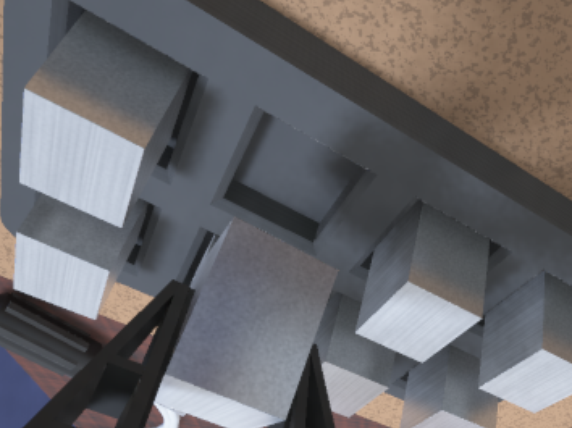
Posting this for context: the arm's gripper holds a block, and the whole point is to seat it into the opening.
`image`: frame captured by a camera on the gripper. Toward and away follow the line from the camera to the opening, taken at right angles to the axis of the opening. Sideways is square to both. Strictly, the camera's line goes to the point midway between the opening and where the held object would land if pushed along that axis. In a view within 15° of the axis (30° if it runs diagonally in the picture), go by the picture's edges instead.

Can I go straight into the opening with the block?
Not yet. Swing the block's rear end 2 degrees right and 13 degrees closer to the camera, pivoting on its leading end. Turn it 3 degrees counterclockwise, as seen from its rear end. Shift the block 10.1 mm farther from the camera. Then slide it straight in.
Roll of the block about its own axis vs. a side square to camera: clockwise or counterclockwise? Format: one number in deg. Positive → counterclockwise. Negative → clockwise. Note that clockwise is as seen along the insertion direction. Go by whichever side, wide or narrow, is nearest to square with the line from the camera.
-9
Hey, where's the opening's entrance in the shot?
(289, 190)
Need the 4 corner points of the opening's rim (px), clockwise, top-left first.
(261, 117), (365, 175), (311, 248), (220, 203)
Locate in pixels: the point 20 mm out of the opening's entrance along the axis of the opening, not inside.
(265, 256)
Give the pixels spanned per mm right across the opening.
4.6
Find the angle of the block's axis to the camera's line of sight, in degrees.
66 degrees
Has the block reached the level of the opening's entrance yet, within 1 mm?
no
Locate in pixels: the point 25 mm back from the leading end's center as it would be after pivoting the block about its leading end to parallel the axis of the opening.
(225, 380)
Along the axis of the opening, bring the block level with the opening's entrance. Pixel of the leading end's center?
(303, 160)
